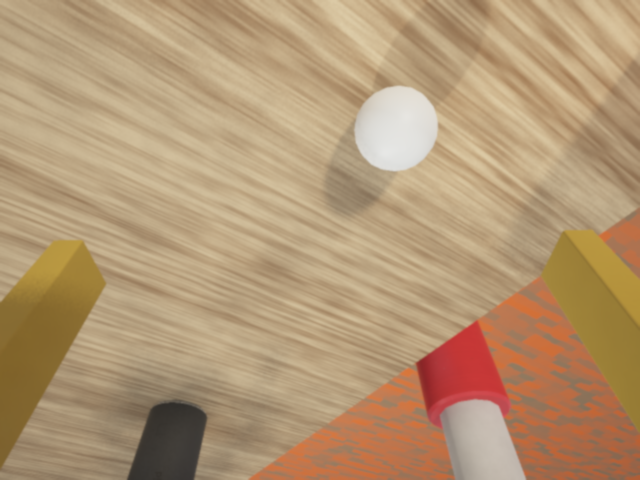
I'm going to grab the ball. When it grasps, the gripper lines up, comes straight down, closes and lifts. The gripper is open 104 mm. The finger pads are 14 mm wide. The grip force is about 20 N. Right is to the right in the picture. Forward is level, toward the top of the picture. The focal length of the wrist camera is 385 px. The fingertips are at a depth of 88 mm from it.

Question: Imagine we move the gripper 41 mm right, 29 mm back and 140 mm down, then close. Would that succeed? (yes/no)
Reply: yes

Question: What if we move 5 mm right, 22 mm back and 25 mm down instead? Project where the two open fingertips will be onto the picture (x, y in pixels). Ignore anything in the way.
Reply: (171, 260) and (502, 254)
